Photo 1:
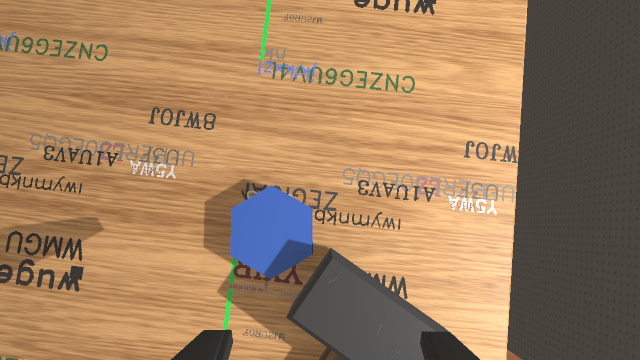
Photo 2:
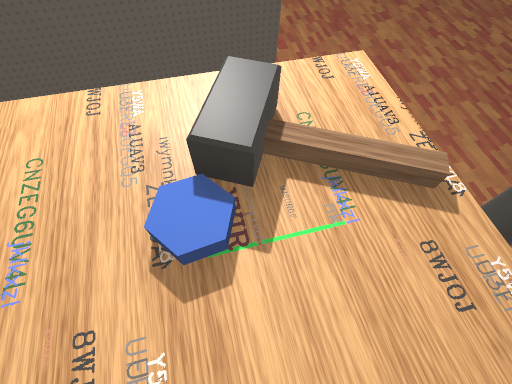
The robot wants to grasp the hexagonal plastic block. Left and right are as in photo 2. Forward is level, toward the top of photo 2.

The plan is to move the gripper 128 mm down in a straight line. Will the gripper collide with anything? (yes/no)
yes
